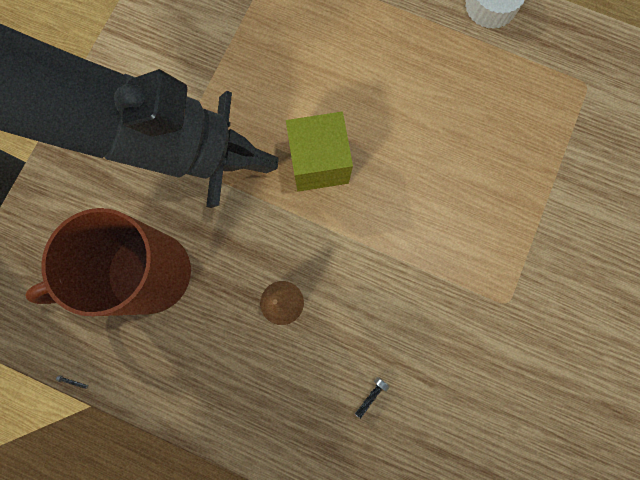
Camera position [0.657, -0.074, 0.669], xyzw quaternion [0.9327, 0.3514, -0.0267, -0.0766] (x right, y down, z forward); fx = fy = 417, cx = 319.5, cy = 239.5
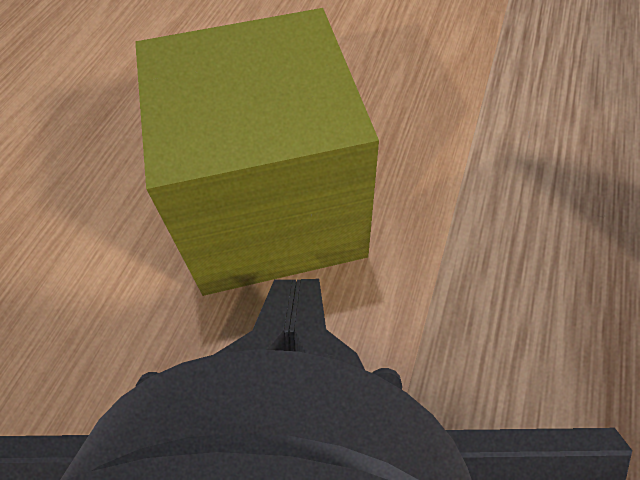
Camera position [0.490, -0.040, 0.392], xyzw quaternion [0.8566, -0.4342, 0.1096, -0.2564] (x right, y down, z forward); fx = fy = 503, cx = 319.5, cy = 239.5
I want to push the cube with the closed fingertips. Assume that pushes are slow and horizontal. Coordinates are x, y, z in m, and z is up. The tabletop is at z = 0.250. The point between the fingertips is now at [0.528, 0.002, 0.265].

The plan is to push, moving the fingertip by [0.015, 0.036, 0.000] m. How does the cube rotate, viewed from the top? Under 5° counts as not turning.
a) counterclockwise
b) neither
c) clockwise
c
